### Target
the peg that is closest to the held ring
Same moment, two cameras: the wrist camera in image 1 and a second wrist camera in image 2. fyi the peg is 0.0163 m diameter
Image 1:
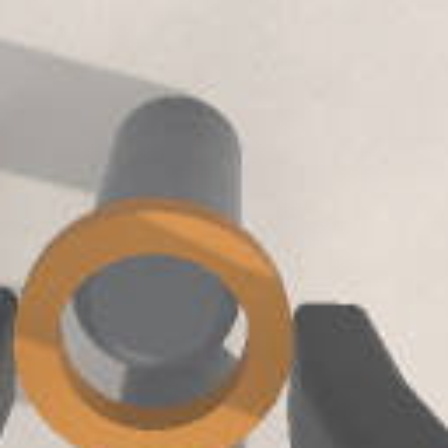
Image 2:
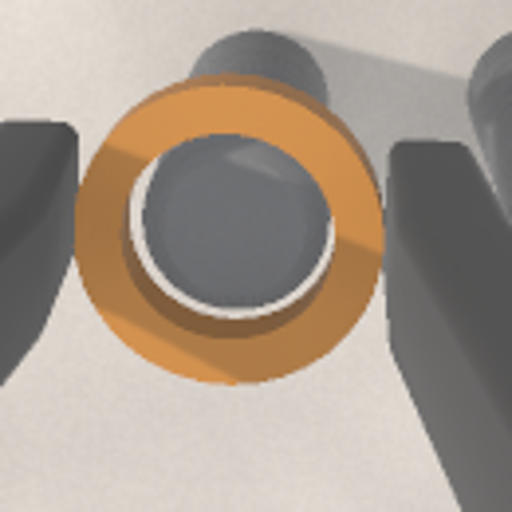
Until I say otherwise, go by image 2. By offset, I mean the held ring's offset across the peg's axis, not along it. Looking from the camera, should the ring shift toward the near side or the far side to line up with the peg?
Far side
